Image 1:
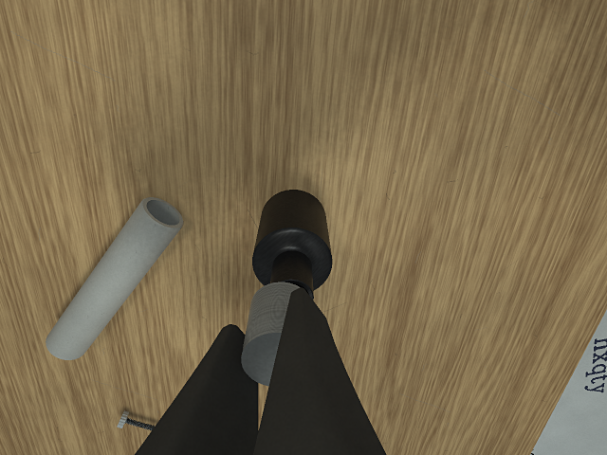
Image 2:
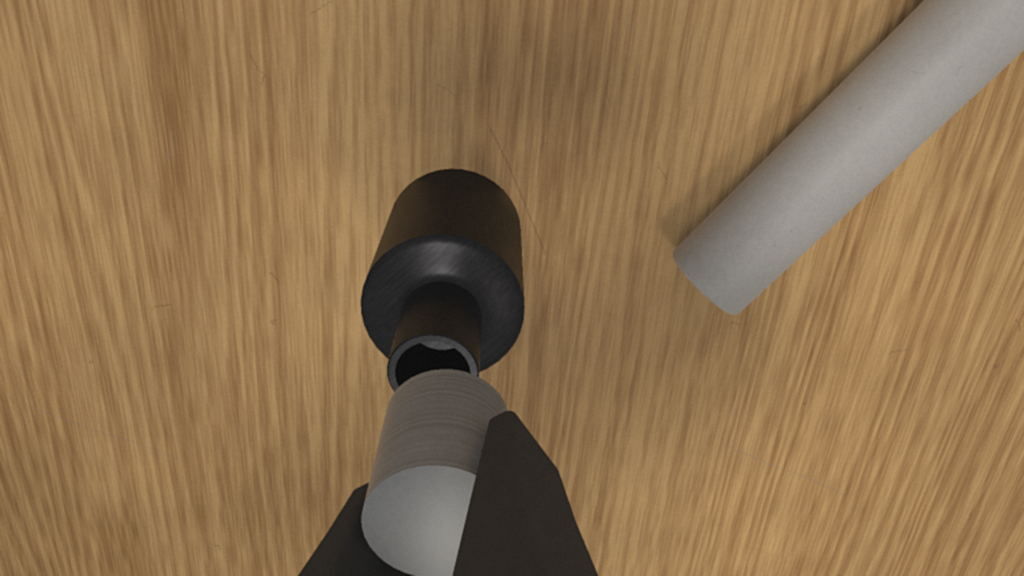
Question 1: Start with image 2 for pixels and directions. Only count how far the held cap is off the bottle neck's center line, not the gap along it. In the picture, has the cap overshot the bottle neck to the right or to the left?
It has overshot to the right.

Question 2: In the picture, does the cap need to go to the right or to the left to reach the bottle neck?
It needs to go to the left.

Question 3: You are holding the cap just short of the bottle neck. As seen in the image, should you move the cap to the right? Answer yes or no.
No

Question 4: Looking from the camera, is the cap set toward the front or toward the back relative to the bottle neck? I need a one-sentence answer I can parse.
It is set toward the back.

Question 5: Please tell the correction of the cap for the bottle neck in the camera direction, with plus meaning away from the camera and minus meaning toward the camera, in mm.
-2.7 mm

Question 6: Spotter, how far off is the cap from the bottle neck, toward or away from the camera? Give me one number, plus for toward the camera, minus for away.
-2.7 mm
